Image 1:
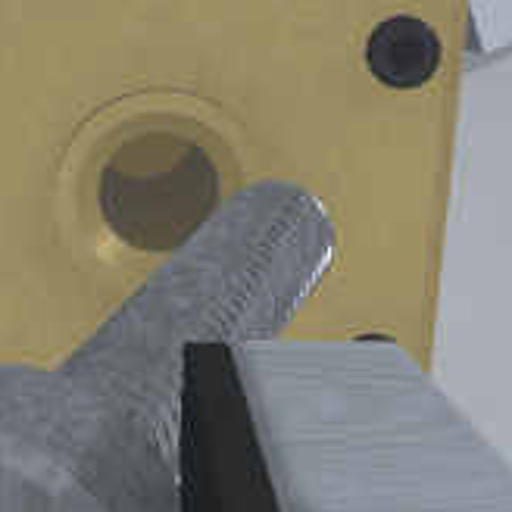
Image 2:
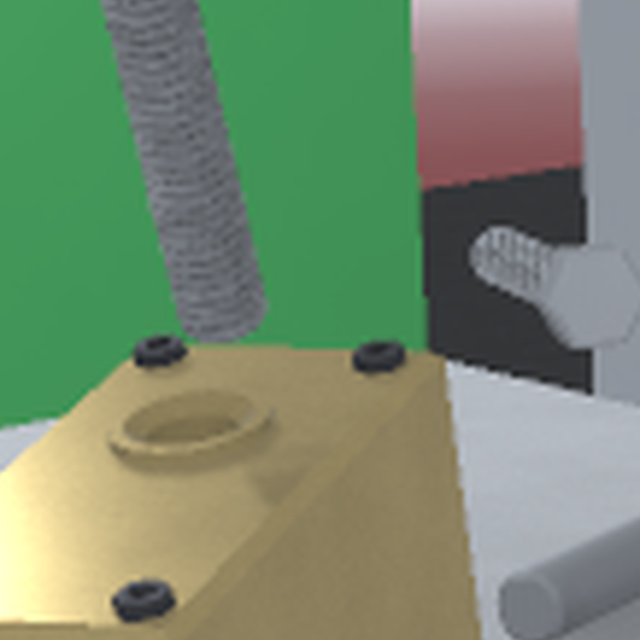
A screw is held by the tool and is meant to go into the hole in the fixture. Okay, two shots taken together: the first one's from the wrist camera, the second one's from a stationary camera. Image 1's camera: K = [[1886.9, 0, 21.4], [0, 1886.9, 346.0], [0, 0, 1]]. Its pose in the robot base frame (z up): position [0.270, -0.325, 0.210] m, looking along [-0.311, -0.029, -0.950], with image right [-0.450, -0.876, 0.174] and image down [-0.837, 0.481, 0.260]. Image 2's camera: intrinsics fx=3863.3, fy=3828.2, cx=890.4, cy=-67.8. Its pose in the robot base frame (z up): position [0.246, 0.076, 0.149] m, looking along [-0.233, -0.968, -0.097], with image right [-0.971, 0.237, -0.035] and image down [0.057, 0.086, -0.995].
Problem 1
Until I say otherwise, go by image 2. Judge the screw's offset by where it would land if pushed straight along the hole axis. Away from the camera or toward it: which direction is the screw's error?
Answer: Away from the camera.

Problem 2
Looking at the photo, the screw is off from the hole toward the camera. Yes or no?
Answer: No

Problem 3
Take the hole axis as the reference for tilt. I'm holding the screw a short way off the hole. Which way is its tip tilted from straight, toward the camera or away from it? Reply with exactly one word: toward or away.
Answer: away

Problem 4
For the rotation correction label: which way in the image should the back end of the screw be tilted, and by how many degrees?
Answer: Right, 4°

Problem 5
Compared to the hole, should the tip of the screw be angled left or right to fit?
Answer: Left.

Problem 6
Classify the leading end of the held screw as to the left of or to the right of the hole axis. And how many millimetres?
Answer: Right, 5.4 mm

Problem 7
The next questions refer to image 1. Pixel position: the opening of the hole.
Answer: (160, 197)

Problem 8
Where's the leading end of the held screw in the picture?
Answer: (276, 237)

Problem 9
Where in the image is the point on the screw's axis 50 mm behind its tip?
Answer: (69, 476)

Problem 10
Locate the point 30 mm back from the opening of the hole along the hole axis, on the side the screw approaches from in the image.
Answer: (179, 275)

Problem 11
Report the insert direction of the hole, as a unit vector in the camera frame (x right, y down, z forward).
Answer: [0.03, -0.26, 0.97]

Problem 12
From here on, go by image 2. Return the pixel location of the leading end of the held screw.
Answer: (224, 316)

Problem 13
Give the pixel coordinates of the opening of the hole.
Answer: (189, 418)

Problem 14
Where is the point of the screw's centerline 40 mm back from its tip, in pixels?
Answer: (157, 35)

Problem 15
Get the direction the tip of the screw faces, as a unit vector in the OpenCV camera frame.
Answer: [0.07, 0.80, 0.60]

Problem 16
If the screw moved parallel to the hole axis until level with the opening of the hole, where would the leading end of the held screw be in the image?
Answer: (234, 384)

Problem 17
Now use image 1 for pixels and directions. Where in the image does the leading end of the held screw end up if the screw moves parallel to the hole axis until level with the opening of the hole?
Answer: (266, 217)
